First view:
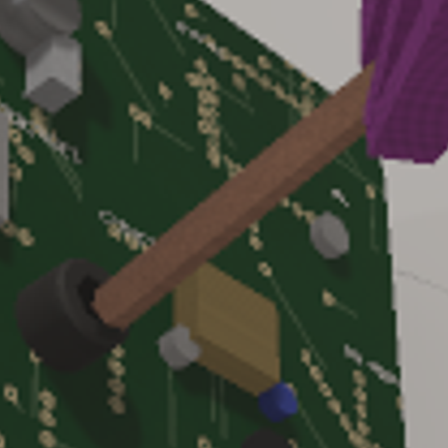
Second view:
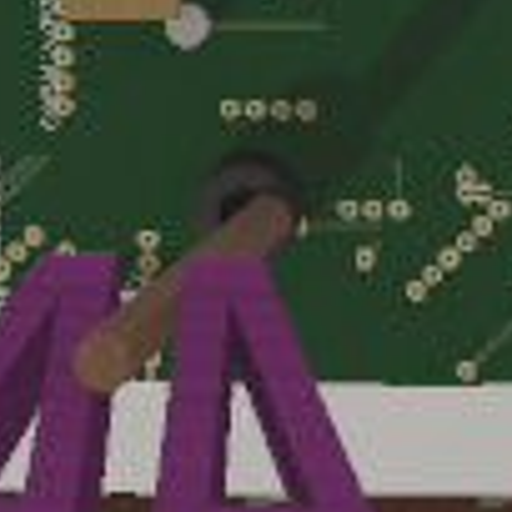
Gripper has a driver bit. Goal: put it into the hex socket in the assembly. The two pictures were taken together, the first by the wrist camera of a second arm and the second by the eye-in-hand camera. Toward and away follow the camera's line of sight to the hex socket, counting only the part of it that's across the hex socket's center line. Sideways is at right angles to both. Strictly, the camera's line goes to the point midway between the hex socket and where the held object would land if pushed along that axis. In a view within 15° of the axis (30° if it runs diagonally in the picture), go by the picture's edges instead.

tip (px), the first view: [107, 311]
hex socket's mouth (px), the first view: [97, 300]
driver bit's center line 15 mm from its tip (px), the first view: [242, 201]
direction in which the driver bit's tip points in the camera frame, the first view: [-0.74, 0.47, 0.47]
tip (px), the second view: [268, 218]
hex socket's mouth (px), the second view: [245, 215]
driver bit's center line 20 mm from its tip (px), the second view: [199, 278]
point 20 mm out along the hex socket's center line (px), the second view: [218, 273]
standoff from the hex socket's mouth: 0.0011 m
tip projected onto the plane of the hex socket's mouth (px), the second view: [270, 215]
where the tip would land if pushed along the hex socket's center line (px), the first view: [98, 317]

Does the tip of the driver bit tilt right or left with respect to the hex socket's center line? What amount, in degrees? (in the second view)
8° right

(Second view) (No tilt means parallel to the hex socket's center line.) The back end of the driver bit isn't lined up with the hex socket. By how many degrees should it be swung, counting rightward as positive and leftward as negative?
+8°

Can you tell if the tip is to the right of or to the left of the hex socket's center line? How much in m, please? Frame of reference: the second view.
0.0017 m right

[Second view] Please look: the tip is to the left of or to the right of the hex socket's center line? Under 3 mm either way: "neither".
neither

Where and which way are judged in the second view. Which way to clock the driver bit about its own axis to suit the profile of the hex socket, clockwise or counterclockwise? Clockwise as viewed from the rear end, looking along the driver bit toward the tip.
clockwise

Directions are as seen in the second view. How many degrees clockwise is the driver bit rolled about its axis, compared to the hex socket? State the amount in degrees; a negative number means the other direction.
-16

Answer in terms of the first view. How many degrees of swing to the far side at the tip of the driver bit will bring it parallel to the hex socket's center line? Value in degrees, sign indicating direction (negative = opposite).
+6
